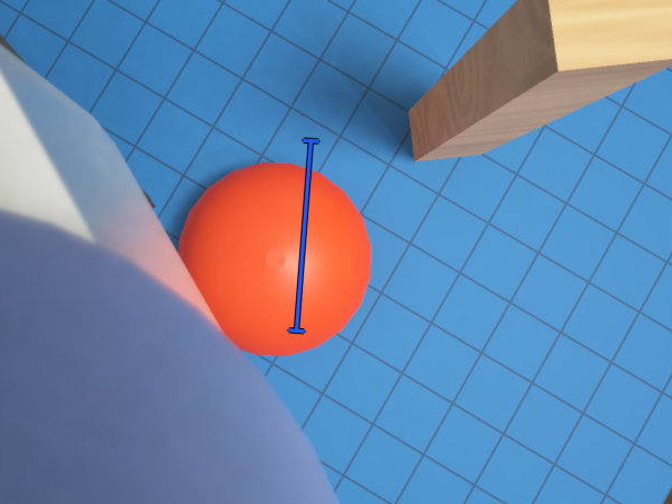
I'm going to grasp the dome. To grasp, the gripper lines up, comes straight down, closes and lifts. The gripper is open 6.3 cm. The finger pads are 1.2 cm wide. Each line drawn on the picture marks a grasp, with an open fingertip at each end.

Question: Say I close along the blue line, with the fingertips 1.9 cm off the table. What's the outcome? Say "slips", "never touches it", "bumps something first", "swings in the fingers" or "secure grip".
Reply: bumps something first
